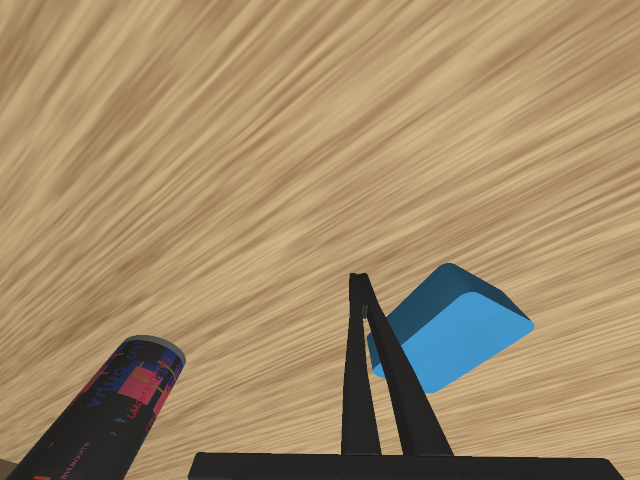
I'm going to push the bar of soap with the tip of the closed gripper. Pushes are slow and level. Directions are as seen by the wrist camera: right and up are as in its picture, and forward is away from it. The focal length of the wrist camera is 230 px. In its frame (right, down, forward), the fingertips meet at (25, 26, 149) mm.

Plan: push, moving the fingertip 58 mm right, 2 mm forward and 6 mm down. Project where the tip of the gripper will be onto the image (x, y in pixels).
(445, 287)

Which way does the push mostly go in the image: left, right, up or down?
right

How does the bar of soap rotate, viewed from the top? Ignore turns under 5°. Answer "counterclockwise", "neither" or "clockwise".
clockwise

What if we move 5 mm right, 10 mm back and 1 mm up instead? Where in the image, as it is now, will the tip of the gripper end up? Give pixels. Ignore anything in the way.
(368, 280)

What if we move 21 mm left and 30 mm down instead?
(325, 326)
